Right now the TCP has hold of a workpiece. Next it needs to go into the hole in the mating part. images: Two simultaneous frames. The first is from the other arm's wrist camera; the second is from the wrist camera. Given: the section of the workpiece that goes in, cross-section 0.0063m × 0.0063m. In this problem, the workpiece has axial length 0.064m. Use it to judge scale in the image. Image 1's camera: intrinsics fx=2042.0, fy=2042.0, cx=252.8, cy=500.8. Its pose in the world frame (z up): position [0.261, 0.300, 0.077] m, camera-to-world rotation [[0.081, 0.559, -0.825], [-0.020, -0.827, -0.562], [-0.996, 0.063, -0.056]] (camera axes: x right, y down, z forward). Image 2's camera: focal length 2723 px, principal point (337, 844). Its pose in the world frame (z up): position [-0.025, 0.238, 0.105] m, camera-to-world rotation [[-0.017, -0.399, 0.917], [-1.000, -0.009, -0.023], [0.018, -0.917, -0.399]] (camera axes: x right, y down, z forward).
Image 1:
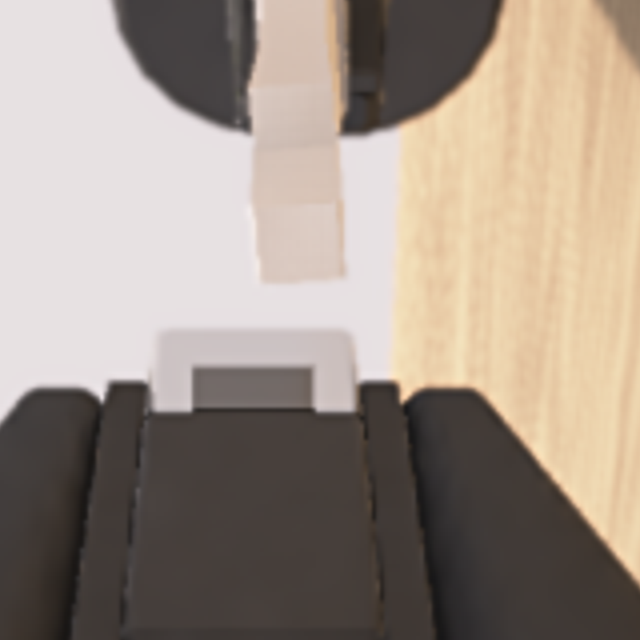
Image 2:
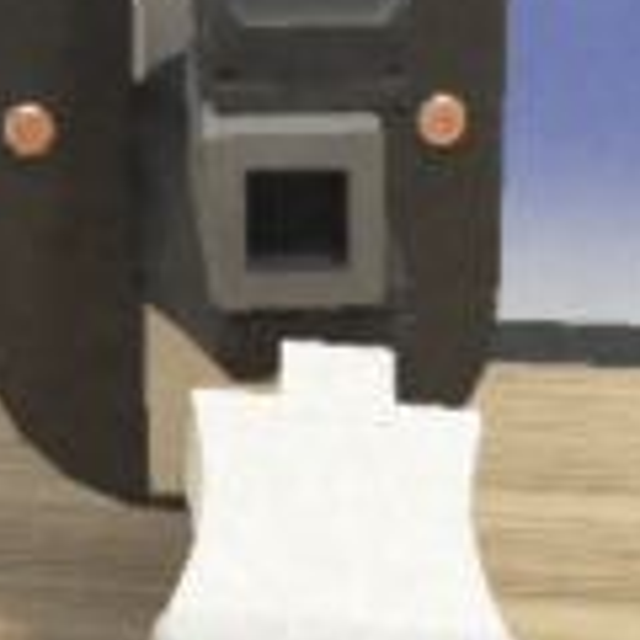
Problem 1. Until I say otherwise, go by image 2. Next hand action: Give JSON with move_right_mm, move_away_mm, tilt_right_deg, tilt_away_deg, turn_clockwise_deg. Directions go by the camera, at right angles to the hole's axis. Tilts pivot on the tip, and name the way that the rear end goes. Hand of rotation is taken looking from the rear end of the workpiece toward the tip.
{"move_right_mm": 0.9, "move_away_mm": -3.0, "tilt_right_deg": 5, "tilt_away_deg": 0, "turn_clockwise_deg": -5}
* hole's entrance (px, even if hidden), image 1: (253, 419)
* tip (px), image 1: (297, 243)
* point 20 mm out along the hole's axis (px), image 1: (253, 283)
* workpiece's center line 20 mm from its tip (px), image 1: (299, 123)
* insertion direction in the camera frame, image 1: [0.00, 0.50, -0.87]
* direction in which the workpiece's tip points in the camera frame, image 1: [-0.02, 0.57, -0.82]
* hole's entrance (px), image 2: (297, 221)
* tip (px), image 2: (332, 395)
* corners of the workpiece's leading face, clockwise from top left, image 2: (283, 340), (390, 349), (380, 449), (275, 441)
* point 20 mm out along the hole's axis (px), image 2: (324, 309)
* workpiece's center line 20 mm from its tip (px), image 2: (332, 528)
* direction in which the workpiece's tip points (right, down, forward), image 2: [0.00, -0.49, 0.87]
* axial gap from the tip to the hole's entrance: 27 mm
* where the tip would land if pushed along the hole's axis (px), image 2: (296, 267)
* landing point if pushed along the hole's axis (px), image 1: (306, 417)
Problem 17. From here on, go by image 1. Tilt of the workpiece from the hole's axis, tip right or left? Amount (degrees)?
1.5 degrees left
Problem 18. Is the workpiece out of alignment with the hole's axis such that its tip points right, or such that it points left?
left
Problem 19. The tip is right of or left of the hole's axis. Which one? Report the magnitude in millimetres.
3 mm right
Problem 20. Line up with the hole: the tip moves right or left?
left
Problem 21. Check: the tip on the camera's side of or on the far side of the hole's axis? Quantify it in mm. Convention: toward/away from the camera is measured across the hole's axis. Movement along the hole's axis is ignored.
0 mm
